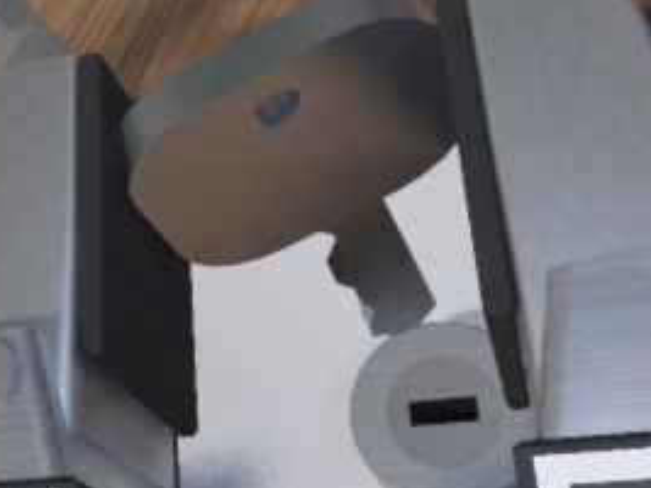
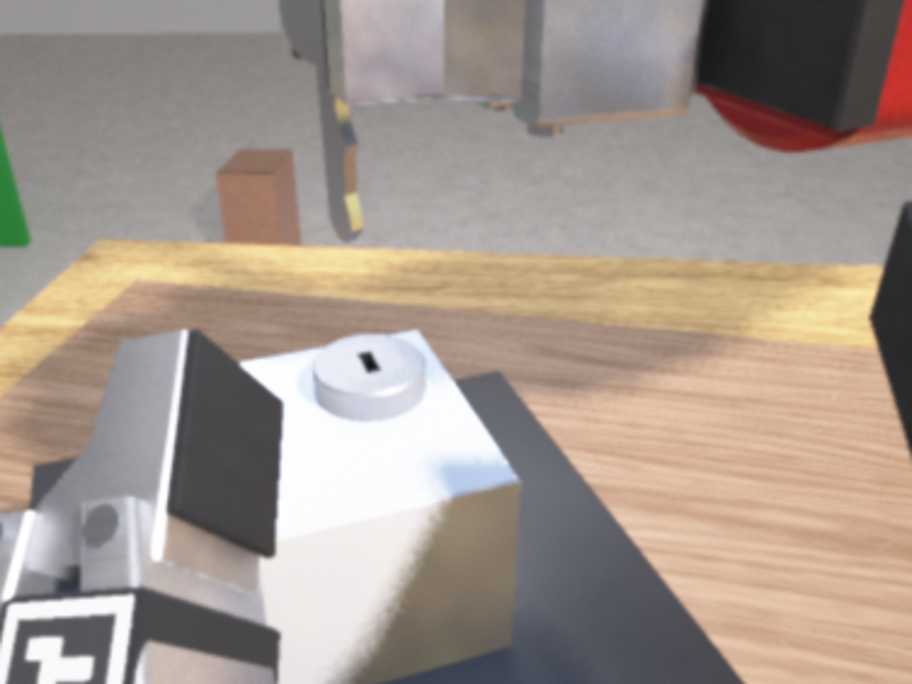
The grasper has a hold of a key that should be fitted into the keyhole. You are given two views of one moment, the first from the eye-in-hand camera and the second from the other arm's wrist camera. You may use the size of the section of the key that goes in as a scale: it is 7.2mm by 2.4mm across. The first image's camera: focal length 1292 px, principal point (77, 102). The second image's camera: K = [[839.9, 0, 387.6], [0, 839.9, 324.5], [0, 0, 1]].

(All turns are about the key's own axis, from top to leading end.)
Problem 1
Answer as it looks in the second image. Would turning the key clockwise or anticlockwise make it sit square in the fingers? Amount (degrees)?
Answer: Clockwise, 20.4°
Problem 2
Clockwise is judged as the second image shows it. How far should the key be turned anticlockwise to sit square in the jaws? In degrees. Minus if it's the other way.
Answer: -20.4
